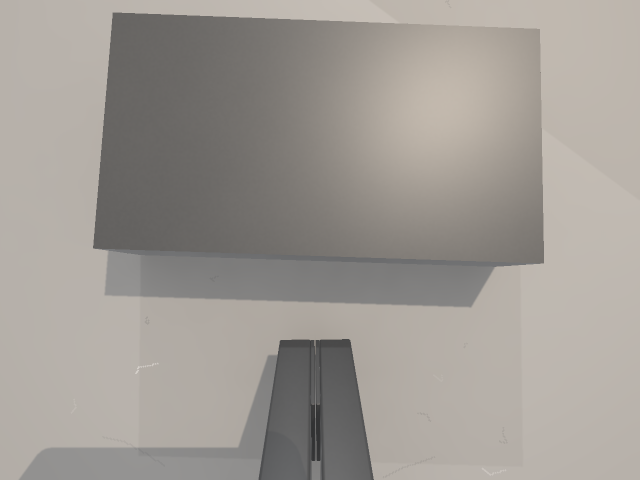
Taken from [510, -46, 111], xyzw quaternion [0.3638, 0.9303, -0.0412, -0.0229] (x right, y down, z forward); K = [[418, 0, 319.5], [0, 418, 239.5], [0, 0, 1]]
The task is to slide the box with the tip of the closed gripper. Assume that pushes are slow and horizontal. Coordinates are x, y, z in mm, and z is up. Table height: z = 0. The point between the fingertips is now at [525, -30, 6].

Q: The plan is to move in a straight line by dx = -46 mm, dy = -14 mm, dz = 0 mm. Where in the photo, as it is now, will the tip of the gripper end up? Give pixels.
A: [411, 201]

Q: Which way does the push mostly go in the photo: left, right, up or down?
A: up

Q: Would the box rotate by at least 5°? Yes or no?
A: Yes
